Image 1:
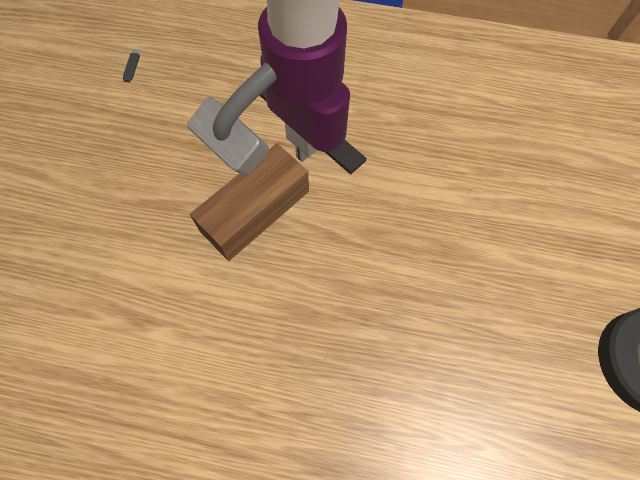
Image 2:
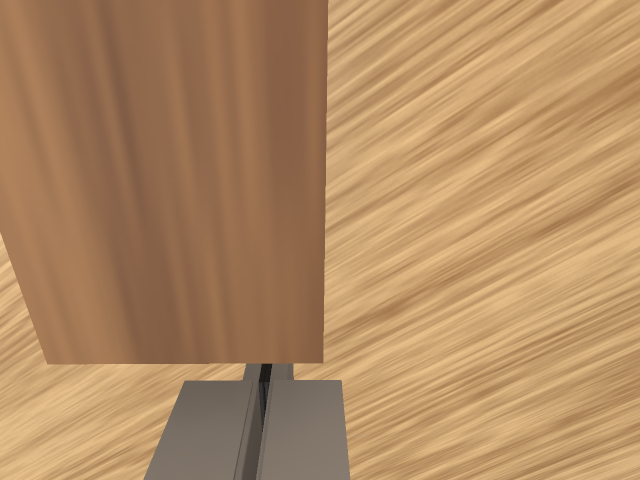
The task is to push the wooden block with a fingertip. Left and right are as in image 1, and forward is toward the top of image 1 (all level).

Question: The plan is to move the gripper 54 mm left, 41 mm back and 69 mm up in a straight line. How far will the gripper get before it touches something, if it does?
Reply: About 22 mm
